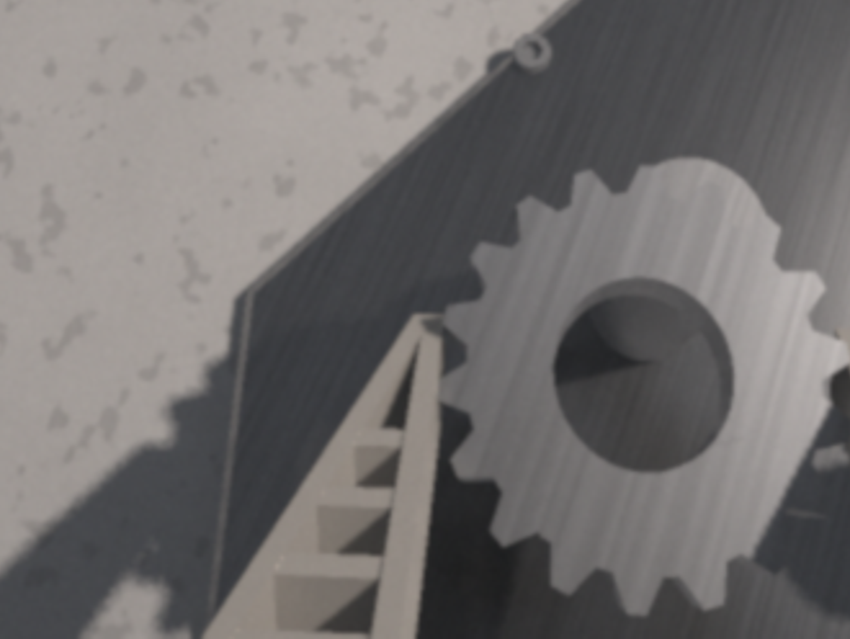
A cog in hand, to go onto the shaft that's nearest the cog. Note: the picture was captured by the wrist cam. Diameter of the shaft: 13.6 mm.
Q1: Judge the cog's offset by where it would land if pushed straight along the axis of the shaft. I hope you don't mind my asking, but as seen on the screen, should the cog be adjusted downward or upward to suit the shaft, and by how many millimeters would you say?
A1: Upward, 13 mm

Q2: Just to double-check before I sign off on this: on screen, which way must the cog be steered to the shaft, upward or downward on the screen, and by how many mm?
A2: Upward, 13 mm

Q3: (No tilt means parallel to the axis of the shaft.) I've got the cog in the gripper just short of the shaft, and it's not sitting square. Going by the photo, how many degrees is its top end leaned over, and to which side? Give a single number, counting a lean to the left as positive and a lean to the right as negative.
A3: 2.6°

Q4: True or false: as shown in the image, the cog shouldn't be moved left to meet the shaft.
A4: True

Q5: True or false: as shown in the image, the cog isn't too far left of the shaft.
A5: False
